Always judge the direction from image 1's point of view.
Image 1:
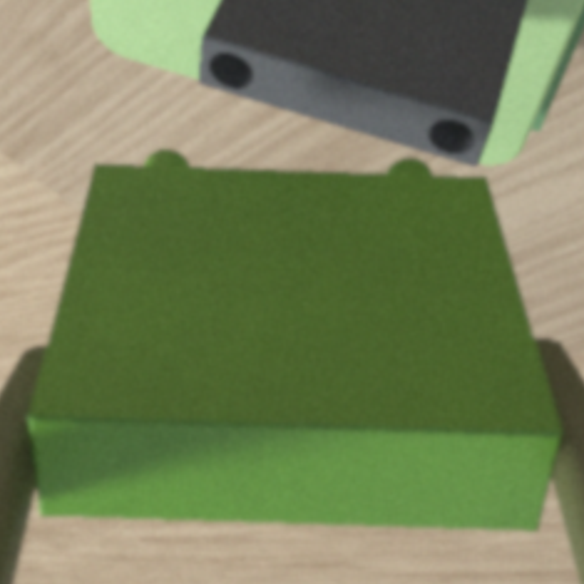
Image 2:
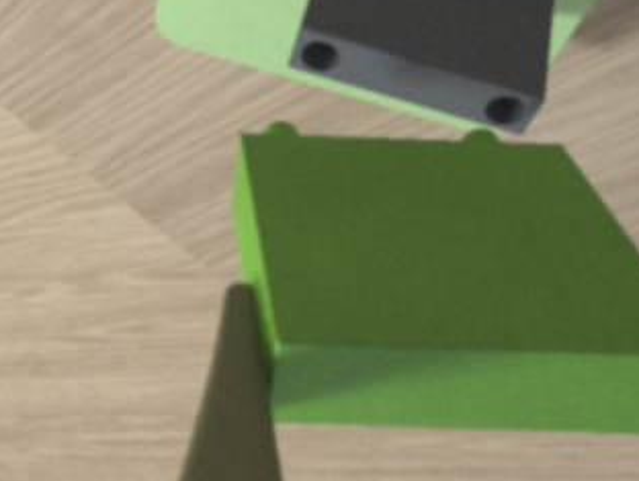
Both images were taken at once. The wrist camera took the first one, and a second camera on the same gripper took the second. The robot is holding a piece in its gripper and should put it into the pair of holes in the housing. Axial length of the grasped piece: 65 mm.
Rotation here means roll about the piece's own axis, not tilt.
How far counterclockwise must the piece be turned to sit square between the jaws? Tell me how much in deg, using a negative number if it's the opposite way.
3
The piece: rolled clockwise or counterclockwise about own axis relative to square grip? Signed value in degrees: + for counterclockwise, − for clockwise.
-3
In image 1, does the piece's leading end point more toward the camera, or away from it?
away
